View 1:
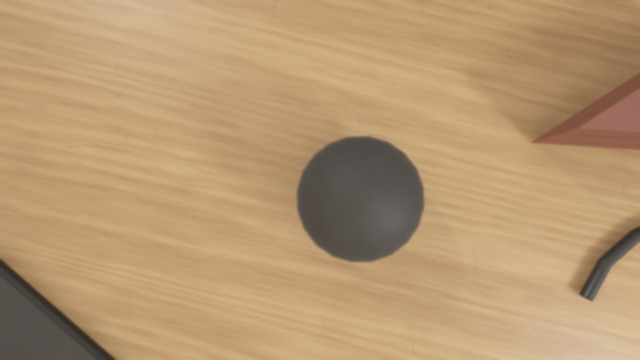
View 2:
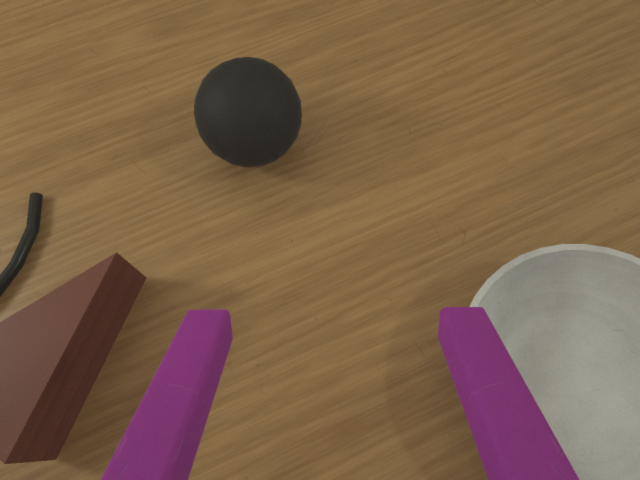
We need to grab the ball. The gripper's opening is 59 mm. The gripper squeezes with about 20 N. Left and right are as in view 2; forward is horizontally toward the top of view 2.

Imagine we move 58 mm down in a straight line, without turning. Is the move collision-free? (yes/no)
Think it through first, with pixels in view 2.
Path of the gripper's tip: (334, 323) to (334, 354)
Height above the table: 105 mm to 48 mm
Nothing is in the way.
Answer: yes
